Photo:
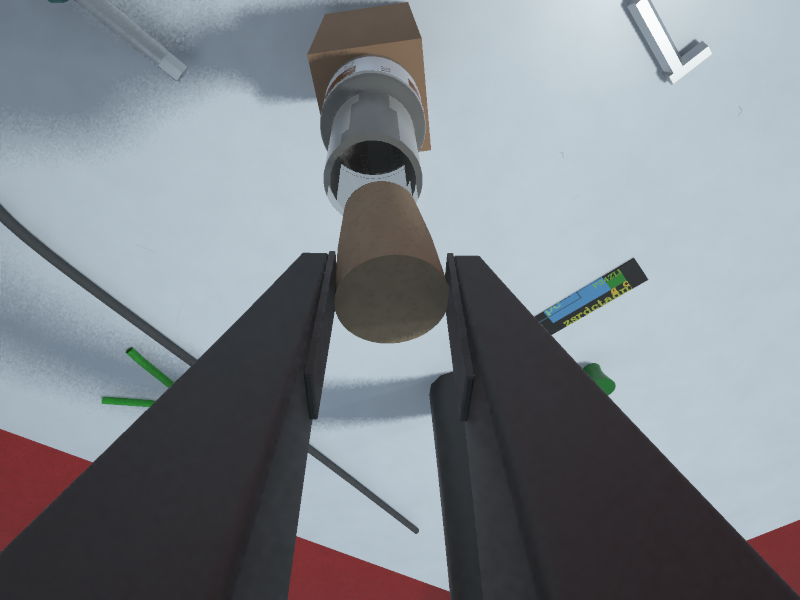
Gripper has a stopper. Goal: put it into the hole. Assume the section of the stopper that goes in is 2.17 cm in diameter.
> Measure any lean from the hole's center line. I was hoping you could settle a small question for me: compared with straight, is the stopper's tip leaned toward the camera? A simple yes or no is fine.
Yes

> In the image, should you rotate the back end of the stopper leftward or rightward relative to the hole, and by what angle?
Leftward, 3°

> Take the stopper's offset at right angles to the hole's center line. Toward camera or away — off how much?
3.7 mm away from the camera.

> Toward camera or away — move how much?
3.7 mm toward the camera.

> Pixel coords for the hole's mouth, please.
(373, 182)

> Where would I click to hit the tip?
(380, 214)

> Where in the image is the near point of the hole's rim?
(372, 140)

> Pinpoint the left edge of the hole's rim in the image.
(330, 182)

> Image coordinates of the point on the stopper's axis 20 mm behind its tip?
(387, 261)

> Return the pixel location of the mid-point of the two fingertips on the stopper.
(391, 272)

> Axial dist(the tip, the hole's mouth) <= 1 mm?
no

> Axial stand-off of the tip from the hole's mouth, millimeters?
10.6 mm

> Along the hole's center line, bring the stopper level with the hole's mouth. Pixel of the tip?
(380, 195)
